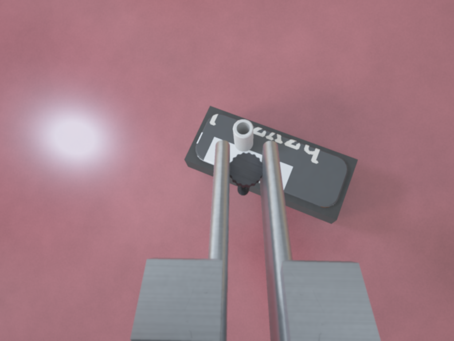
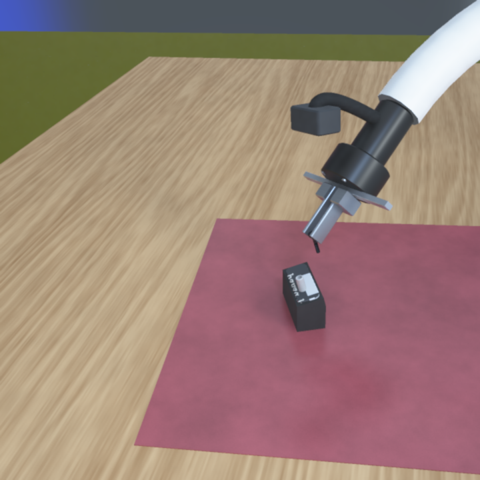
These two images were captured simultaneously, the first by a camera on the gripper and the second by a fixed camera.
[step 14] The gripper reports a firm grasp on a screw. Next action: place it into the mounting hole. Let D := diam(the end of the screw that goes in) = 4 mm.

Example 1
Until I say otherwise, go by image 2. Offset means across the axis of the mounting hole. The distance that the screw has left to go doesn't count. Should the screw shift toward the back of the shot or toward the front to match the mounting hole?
Toward the front
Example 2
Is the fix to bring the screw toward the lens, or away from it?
Toward the lens, 13.7 mm.
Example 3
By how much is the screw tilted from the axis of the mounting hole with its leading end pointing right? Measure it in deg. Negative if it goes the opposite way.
2
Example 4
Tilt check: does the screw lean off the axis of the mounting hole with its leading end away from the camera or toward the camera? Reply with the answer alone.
toward
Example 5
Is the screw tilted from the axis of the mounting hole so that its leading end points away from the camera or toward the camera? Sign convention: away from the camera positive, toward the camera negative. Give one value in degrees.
-3
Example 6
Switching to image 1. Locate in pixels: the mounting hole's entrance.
[243, 128]
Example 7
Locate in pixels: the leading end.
[243, 190]
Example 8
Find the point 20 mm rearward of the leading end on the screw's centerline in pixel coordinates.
[245, 172]
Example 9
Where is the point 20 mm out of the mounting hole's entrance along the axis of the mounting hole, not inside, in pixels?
[242, 104]
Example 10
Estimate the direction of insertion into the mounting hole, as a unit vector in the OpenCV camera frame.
[0.06, 0.29, 0.96]
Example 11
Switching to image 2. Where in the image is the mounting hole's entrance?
[299, 277]
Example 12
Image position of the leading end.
[318, 252]
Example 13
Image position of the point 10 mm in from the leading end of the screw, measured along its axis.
[315, 244]
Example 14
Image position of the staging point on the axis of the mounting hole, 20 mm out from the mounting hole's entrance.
[294, 261]
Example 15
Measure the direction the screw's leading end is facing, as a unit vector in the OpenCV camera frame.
[0.30, 0.83, 0.47]
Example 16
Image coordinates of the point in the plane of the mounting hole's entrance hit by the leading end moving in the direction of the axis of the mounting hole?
[321, 263]
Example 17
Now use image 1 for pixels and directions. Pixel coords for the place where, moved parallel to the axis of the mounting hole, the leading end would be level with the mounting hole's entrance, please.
[243, 199]
